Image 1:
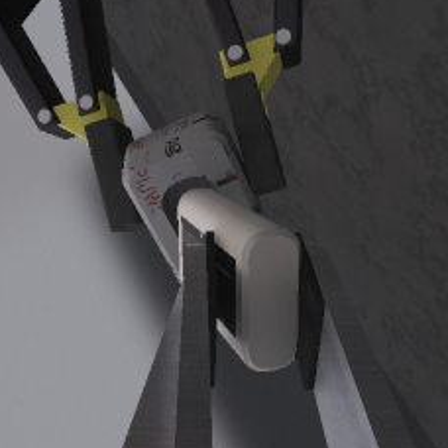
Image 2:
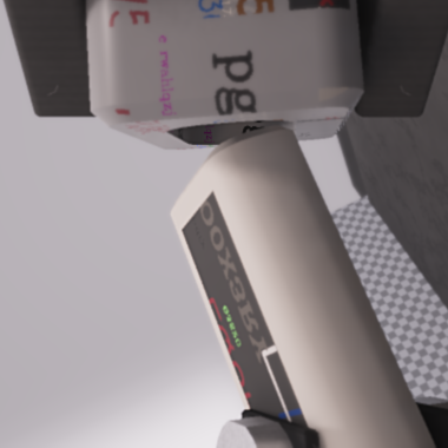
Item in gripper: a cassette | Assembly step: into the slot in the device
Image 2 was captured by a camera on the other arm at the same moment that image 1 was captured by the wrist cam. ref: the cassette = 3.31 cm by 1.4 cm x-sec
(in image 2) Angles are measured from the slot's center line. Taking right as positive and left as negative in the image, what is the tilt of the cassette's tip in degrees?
-18°
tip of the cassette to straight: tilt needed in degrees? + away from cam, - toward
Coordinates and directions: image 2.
-12°
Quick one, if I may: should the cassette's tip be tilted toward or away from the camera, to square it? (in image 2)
Toward
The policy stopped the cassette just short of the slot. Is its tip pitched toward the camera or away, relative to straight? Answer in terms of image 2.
Its tip is pitched away from the camera.
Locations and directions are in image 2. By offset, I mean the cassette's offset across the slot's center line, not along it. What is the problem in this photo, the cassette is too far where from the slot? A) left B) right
A
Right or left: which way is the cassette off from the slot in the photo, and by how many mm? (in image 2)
Left, 2.2 mm
